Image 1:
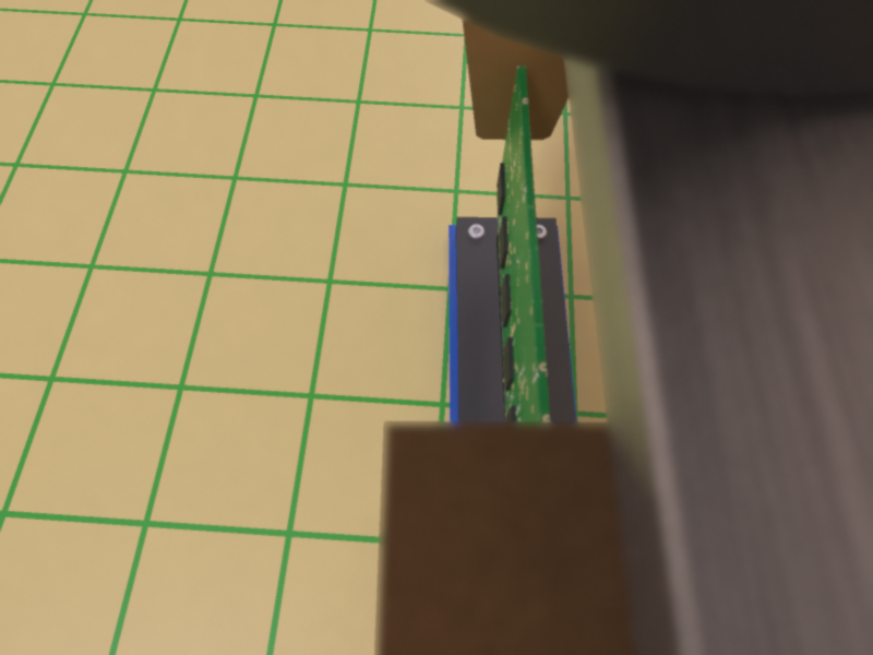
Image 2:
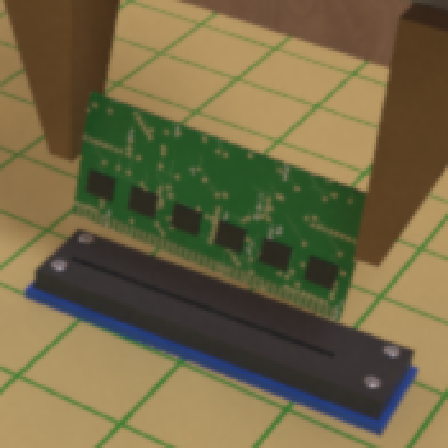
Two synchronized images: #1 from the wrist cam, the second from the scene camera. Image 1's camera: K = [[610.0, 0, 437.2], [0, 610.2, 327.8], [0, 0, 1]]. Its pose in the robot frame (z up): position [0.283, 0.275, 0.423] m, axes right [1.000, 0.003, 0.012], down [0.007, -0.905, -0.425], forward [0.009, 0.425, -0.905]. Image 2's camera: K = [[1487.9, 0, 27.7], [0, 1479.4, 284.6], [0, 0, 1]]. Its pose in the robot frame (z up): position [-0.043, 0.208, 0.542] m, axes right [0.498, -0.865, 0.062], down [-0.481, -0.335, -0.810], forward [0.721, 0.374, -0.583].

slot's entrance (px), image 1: [507, 380]
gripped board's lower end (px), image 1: [506, 356]
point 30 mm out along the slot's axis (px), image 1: [524, 330]
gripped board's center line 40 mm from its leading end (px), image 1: [532, 274]
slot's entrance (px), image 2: [198, 305]
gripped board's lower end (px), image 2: [202, 264]
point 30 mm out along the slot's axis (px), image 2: [211, 222]
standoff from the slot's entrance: 16 mm
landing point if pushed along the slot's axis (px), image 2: [195, 308]
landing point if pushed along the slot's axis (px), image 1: [498, 380]
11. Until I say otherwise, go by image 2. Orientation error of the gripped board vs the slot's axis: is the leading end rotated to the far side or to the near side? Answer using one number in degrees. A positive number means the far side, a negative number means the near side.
1
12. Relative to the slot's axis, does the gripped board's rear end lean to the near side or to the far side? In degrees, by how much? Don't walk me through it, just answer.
near side, 1 degree
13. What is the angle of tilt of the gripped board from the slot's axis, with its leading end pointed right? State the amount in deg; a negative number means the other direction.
-2
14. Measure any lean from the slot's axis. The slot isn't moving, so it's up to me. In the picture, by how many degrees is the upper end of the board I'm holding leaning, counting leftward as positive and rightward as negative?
-2°
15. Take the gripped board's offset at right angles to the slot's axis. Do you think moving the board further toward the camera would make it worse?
Yes
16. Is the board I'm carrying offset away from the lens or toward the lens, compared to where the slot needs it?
It's offset toward the lens.
